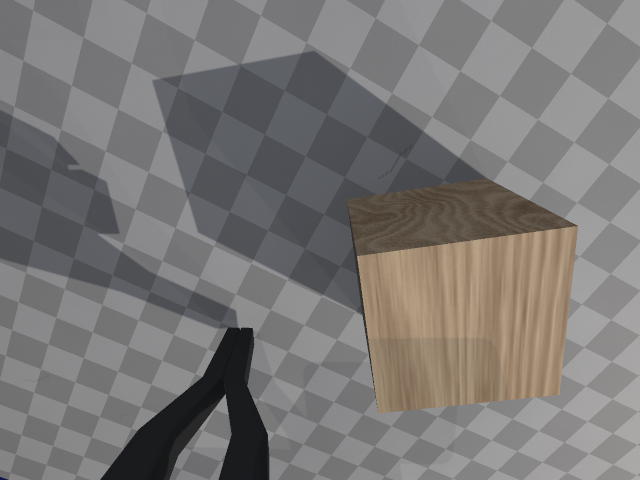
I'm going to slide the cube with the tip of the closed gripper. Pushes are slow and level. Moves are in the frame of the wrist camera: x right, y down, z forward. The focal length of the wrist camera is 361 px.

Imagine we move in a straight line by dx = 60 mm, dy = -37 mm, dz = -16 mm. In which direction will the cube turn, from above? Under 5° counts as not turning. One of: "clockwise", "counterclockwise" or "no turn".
clockwise

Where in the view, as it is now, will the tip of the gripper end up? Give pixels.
[400, 245]

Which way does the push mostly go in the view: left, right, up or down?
right

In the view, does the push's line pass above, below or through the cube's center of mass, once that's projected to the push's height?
Above it
